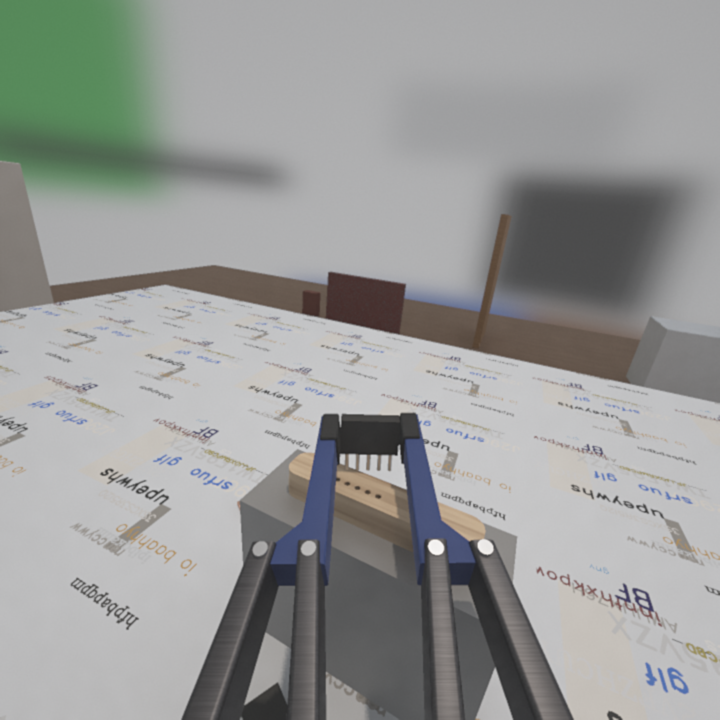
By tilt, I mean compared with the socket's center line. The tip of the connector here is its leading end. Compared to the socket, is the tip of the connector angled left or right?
Right.
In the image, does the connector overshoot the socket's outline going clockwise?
No.
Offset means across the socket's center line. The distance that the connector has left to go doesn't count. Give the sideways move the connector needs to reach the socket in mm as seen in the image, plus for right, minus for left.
-4.0 mm
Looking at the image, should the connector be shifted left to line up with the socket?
Yes
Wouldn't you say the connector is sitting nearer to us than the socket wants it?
No
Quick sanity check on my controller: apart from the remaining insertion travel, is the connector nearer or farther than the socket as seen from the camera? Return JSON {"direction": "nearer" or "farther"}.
{"direction": "farther"}
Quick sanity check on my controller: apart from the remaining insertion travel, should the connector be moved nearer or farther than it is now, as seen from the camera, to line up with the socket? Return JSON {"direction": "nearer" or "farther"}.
{"direction": "nearer"}
